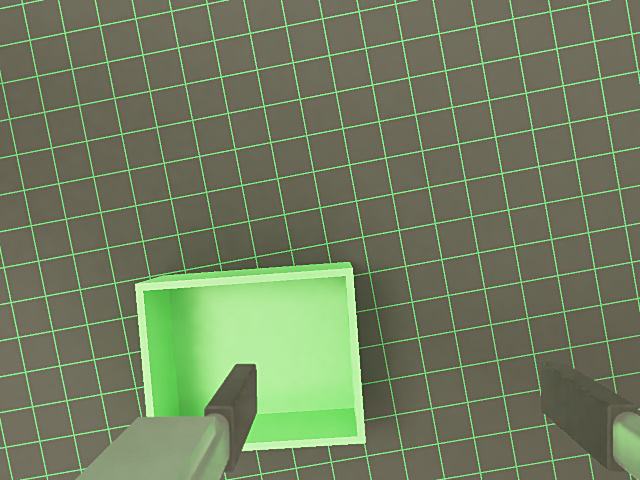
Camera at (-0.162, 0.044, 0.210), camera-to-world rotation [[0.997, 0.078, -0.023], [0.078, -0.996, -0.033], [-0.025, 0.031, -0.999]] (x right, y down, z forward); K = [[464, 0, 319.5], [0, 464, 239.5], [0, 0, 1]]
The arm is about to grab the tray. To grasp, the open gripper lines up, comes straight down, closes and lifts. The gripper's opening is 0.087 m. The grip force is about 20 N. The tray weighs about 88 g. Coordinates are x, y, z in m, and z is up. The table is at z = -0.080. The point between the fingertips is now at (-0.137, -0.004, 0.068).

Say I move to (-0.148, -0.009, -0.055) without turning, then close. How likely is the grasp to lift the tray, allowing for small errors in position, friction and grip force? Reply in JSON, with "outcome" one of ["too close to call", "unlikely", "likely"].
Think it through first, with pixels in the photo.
Open fingertips: (273, 320) and (425, 319)
Their height above the table: 0.025 m
Way in: clear.
The fingers overlap it by 0.017 m from their tips.
Width at the pads: 0.004 m
Once gripped, the pads press on it head-on.
Weight: about 88 g
Center of mass: (258, 350), 0.059 m horizontally from the middle of where it's gripped
The pads can hold that.
Answer: {"outcome": "likely"}
